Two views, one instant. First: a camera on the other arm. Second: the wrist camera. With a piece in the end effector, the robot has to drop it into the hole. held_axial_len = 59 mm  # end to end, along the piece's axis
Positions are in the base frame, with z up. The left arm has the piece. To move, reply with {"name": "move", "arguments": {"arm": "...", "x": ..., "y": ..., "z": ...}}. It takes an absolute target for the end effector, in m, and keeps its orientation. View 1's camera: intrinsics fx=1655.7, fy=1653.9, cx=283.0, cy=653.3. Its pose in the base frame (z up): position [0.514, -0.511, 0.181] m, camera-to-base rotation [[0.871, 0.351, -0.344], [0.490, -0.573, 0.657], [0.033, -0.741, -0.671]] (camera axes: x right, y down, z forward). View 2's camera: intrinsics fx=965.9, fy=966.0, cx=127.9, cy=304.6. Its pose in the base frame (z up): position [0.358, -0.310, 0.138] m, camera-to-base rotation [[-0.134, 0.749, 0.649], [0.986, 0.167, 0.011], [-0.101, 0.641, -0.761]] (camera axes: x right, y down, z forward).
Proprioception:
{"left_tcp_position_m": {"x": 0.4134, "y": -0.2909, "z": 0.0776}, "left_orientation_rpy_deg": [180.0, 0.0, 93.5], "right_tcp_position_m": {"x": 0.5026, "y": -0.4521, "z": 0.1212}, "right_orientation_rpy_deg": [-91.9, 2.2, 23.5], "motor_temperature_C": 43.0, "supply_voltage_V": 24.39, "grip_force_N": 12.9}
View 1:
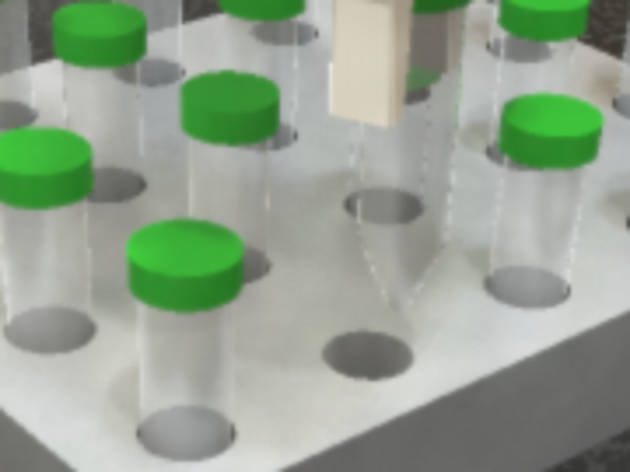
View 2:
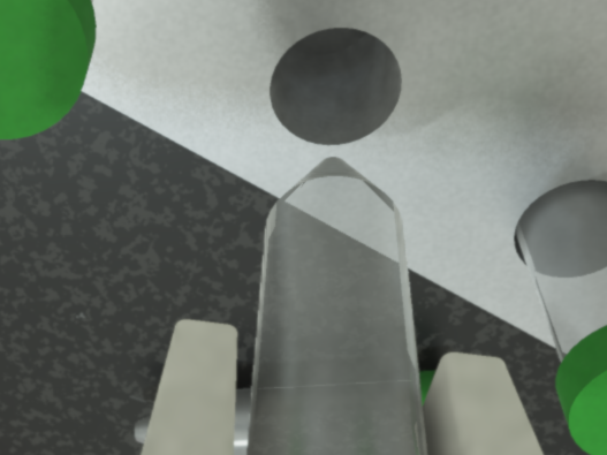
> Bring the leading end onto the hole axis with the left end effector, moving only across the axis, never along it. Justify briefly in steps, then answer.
Now at {"x": 0.4134, "y": -0.2909, "z": 0.0776}
Move by {"x": -0.0046, "y": -0.0003, "z": 0.0000}
x: 0.4134 - 0.0046 = 0.4088
y: -0.2909 - 0.0003 = -0.2912
z: 0.0776 + 0.0000 = 0.0776
=> {"name": "move", "arguments": {"arm": "left", "x": 0.4088, "y": -0.2912, "z": 0.0776}}
